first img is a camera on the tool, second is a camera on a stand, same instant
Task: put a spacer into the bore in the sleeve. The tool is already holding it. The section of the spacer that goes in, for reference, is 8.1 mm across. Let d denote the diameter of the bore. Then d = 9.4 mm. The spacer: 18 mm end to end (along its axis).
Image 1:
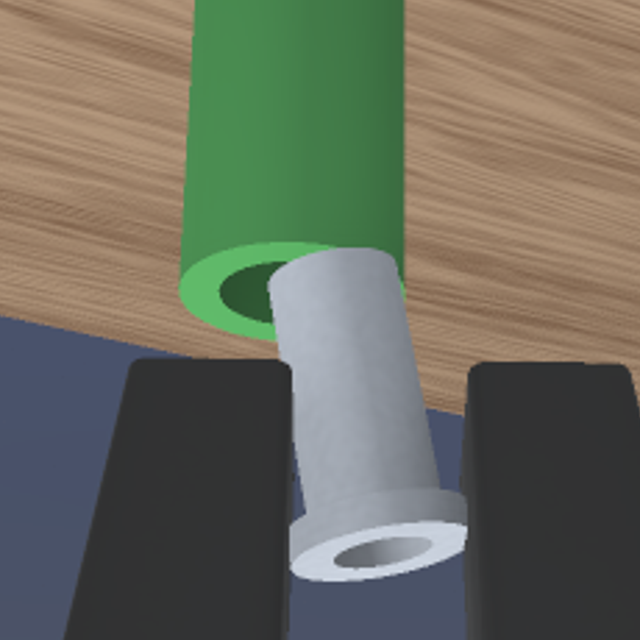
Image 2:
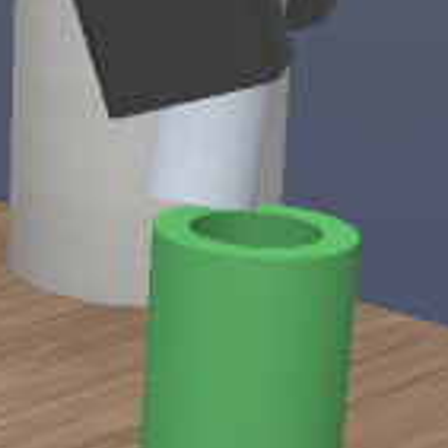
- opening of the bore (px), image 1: [292, 294]
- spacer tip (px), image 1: [332, 276]
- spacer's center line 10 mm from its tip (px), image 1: [360, 426]
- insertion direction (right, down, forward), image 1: [0.00, -0.89, 0.45]
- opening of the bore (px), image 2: [256, 229]
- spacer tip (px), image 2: [200, 200]
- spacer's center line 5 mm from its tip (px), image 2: [210, 130]
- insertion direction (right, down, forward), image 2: [-0.08, 0.92, 0.39]
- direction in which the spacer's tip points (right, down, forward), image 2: [-0.15, 0.96, 0.22]
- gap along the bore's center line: 1 mm
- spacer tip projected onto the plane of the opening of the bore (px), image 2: [199, 213]
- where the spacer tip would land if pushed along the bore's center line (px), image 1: [332, 263]

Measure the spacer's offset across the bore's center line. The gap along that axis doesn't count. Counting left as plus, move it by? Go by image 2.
-4 mm

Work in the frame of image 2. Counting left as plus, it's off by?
4 mm

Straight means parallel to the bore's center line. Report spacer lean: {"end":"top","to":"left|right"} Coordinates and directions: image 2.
{"end":"top","to":"right"}

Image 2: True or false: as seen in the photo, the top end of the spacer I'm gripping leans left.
False

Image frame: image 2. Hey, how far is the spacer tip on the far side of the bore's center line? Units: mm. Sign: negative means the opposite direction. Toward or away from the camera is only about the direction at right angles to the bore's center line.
3

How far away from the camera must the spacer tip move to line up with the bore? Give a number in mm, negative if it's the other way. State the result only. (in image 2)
-3

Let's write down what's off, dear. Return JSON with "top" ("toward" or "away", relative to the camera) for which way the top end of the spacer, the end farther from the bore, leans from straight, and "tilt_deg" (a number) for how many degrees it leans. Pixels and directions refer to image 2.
{"top": "away", "tilt_deg": 10}

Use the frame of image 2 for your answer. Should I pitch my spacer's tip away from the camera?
Yes.
